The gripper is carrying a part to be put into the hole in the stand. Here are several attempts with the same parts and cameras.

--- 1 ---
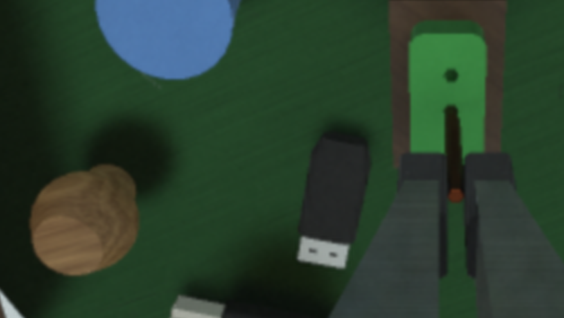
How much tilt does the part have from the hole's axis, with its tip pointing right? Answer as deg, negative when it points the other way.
0
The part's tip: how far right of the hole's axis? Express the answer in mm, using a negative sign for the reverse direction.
0
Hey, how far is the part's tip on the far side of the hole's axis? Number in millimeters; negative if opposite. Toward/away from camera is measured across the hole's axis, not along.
0
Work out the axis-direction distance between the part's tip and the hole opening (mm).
28 mm

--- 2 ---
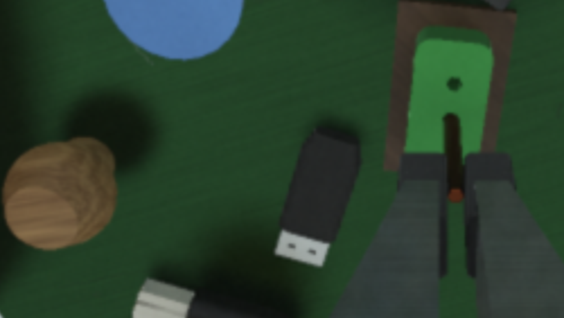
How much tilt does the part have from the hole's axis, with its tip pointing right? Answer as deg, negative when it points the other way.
0
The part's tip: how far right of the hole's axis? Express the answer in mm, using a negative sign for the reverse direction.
-1
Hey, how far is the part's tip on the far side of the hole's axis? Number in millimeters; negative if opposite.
-1
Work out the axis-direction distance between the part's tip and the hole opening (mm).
24 mm

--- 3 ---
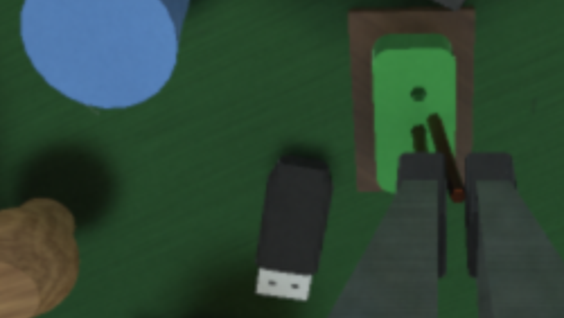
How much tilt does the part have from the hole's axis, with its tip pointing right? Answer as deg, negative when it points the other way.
-4
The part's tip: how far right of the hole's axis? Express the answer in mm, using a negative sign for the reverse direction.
3
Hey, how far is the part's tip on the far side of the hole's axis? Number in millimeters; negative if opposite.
2
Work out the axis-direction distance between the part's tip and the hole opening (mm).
11 mm

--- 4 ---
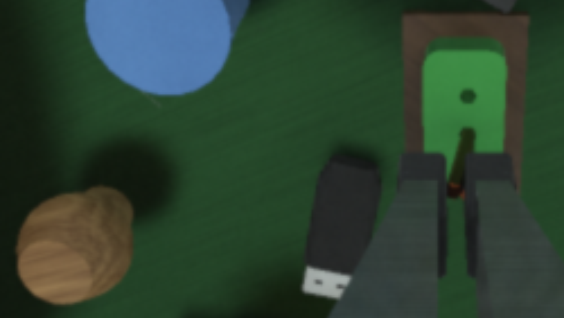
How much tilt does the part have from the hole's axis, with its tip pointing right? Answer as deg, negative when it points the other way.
5
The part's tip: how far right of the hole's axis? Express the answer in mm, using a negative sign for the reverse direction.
0
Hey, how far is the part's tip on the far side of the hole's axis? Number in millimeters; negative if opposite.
5
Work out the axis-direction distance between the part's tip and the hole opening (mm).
10 mm

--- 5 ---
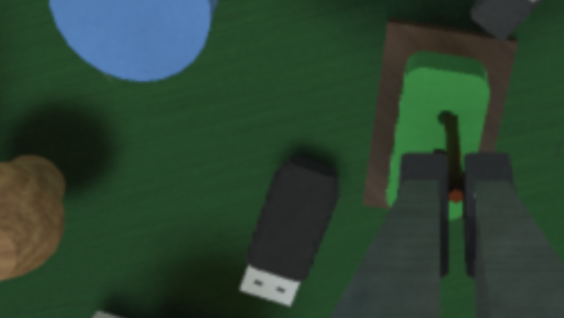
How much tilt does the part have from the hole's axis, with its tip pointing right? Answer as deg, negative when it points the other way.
0
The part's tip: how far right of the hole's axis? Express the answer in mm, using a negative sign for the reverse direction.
1
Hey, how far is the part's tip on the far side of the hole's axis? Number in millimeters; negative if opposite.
0
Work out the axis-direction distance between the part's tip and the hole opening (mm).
0 mm

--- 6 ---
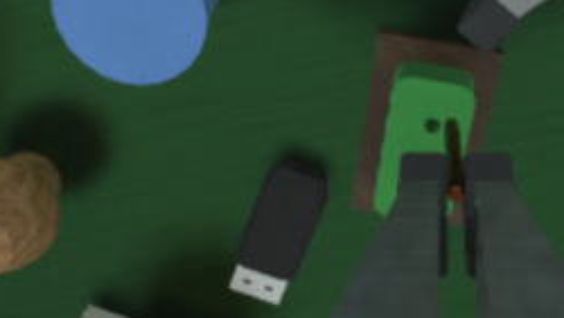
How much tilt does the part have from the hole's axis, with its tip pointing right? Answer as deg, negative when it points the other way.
-1
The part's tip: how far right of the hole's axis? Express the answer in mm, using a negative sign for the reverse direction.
4
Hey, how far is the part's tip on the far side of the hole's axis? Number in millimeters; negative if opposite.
-3
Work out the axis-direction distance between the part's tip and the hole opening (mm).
5 mm

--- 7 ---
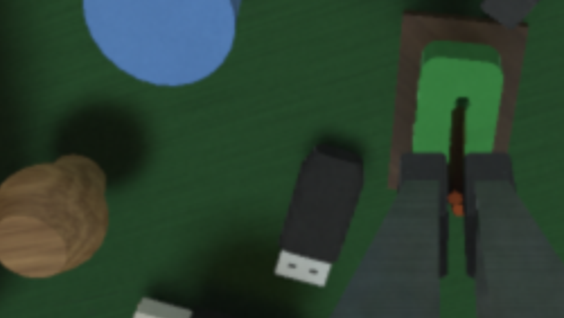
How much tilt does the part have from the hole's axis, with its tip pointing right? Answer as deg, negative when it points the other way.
2
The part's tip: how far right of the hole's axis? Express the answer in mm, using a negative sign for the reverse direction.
-1
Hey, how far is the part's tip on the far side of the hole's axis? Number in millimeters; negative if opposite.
-3
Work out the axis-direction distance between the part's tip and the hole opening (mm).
10 mm

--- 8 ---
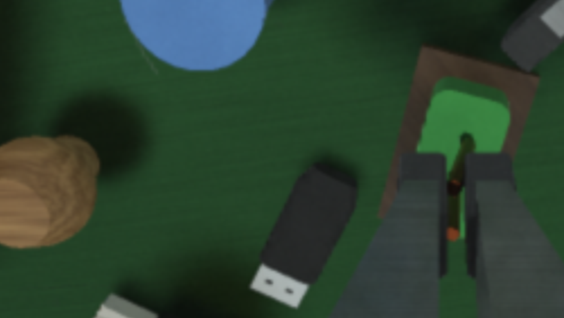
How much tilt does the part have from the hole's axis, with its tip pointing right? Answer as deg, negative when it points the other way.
4
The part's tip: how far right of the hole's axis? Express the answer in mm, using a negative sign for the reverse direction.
1
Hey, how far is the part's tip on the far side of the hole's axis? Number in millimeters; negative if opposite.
-3
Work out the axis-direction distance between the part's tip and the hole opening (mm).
11 mm
